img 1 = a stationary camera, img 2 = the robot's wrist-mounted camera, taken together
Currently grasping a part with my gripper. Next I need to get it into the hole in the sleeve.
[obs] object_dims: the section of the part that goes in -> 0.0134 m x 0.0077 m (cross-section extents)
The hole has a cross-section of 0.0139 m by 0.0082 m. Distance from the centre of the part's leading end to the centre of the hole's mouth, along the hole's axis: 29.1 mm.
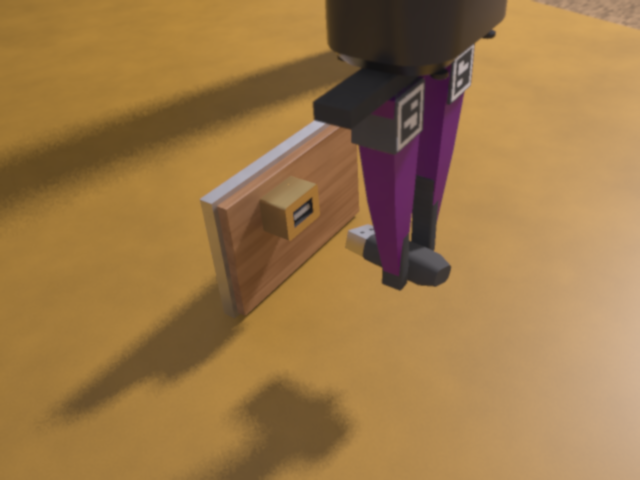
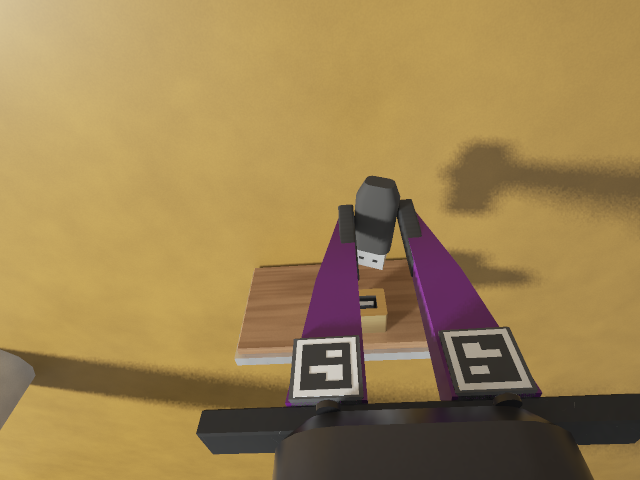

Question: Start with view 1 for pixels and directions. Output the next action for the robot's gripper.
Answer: Swing the part's back end 5 degrees toward the top of the picture and 4 degrees further from the camera, pivoting on its tip. Roll it 18 degrees anticlockwise, as seen from its back end. Move the part 1.9 mm toward the top of the picture and 2.9 mm further from the camera. Then slide it straight in.

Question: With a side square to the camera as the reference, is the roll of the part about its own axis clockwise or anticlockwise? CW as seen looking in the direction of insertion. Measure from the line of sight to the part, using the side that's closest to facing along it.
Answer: Anticlockwise

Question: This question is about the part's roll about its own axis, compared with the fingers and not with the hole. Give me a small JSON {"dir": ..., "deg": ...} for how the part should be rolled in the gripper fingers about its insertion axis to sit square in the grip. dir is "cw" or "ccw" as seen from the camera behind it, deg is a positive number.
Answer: {"dir": "ccw", "deg": 18}

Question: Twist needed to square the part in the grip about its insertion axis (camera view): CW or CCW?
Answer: CCW

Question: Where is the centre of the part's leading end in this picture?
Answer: [356, 235]

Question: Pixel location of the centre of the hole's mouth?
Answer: [303, 212]

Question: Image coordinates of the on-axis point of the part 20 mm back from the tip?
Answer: [397, 254]

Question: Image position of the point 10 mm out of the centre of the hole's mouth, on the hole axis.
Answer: [322, 219]

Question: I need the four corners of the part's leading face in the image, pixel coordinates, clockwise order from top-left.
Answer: [347, 230], [368, 223], [364, 241], [344, 248]

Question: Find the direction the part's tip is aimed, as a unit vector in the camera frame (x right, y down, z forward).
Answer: [-0.75, -0.36, 0.56]

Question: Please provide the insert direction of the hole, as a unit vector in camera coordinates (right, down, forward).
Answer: [-0.81, -0.30, 0.50]

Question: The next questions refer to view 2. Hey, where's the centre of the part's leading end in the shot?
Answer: [369, 260]

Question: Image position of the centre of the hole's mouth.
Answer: [362, 302]

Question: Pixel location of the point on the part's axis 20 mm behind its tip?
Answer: [374, 225]

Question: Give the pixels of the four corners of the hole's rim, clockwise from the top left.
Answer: [348, 296], [375, 295], [377, 308], [349, 309]

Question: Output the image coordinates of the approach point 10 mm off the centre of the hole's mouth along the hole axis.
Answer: [362, 289]

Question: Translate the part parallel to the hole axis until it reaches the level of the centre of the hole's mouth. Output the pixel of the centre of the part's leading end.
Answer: [369, 302]

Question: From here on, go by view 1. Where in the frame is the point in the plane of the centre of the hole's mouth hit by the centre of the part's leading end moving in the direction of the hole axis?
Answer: [298, 215]
